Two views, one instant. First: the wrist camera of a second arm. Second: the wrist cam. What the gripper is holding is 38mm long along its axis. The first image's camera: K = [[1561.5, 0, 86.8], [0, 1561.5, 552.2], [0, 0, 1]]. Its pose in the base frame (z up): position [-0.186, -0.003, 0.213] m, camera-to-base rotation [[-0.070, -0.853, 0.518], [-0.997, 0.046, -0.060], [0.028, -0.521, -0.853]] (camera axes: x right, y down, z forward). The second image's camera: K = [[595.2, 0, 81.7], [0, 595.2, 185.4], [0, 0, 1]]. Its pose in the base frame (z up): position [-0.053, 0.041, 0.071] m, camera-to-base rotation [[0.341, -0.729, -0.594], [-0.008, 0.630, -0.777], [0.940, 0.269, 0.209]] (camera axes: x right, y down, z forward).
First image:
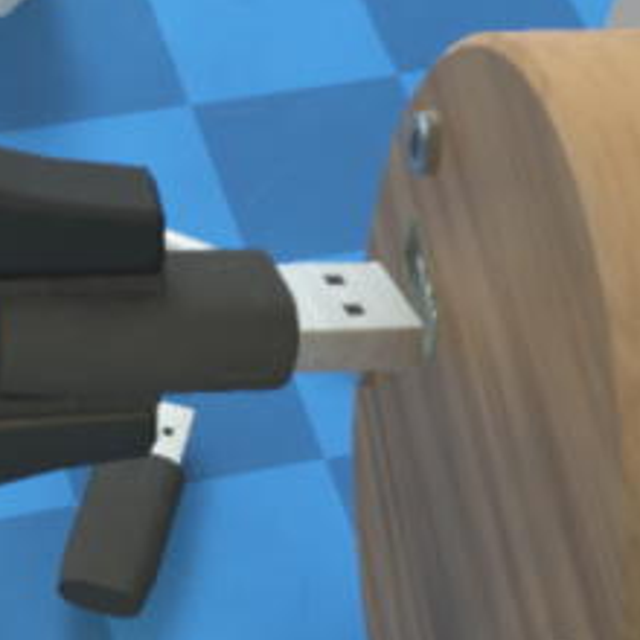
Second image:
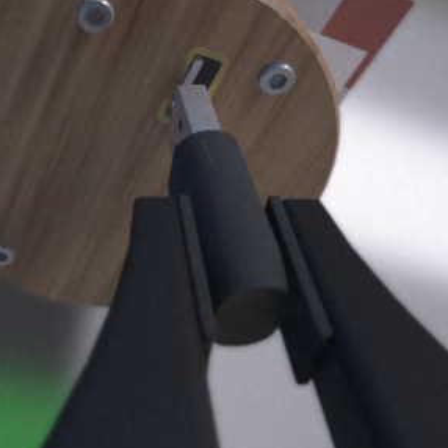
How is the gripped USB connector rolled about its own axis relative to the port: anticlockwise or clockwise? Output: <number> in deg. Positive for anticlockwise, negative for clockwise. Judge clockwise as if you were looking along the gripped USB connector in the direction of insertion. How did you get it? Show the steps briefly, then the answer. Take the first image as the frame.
Across its tip, its midline runs from (392, 336) to (403, 293)
Matched to the port, that would run from (389, 330) to (405, 298)
So it's rolled about 19° anticlockwise
Answer: +19

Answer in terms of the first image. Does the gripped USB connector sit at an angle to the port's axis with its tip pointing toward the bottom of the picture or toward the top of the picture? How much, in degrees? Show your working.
Tip at (397, 314)
30 mm back along its center line: (77, 323)
If it were straight, that would be at (70, 326)
The difference has a component of 3.7 px toward the top of the picture
At about 11.39 px/mm, that's 3.7 / 11.39 = 0.3 mm
Its tail end leans asin(0.3 / 30) = 1° that way, so its tip points toward the bottom of the picture
Answer: 1° down

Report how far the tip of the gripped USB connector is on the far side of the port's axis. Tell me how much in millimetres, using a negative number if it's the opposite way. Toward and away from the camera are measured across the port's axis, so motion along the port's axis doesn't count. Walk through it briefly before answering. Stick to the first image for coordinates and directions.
The first image: tip at (397, 314), port at (420, 287)
The second image: tip at (185, 114), port at (191, 90)
Let g be the gap along the axis, d the offset away from the first image's camera, and s the offset downward in the first image
s ≈ 2.4 mm
In the first image it looks 2.1 mm out along the axis: 0.96 g + 0.27 d = 2.1
In the second image it looks 3.4 mm out along the axis: 0.52 g - 0.84 d + 0.16 s = 3.4
Solving: g = 2.7 mm, d = -1.9 mm
Answer: -1.9

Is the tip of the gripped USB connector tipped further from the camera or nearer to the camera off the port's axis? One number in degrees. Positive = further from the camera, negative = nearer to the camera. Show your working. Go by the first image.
If it were straight, the gripped USB connector would be seen about 75° from end-on
It's seen about 66° from end-on
Its tail end leans 75 - 66 = 9° nearer to the camera, so its tip points further from the camera
Answer: +9

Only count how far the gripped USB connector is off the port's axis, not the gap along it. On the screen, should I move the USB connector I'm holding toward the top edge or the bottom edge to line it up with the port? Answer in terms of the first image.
top

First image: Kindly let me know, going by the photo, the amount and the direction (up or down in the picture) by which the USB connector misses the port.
Down, 2.4 mm
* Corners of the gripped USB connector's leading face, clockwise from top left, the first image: (380, 260), (427, 327), (416, 371), (370, 303)
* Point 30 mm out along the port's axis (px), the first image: (97, 299)
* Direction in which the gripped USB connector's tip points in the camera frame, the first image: [0.97, -0.06, 0.22]
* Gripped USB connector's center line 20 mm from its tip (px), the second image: (214, 206)
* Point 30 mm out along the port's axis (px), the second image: (224, 213)
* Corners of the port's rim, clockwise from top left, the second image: (195, 52), (223, 62), (188, 124), (162, 116)
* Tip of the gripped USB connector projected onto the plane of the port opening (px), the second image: (183, 105)
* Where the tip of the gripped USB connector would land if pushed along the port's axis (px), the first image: (426, 313)

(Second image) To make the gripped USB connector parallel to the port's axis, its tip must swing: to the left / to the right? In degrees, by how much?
2° right

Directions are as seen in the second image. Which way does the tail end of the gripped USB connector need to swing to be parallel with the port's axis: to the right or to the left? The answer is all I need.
Left
